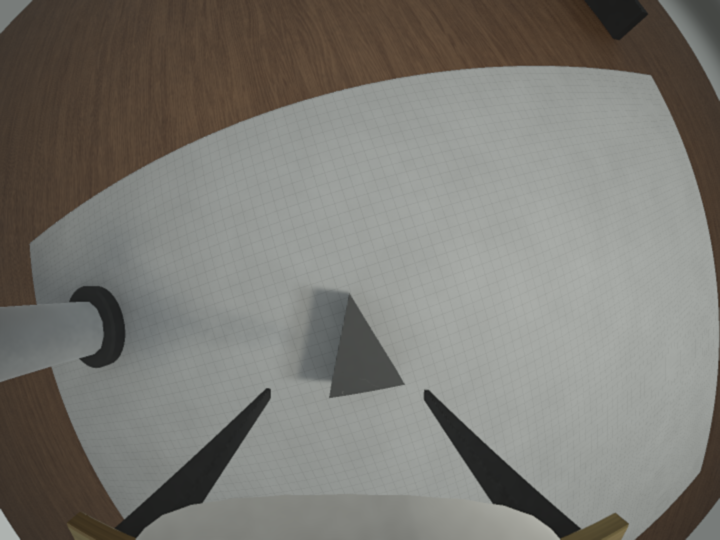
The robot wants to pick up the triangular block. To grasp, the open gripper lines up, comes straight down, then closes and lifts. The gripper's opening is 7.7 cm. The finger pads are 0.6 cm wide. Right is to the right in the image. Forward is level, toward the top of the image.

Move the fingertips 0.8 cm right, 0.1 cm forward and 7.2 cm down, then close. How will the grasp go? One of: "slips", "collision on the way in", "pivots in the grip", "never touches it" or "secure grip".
never touches it

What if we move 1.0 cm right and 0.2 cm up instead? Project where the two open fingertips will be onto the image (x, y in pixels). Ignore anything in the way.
[289, 395] and [443, 394]

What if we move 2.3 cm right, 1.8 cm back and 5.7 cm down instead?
[324, 389] and [434, 387]
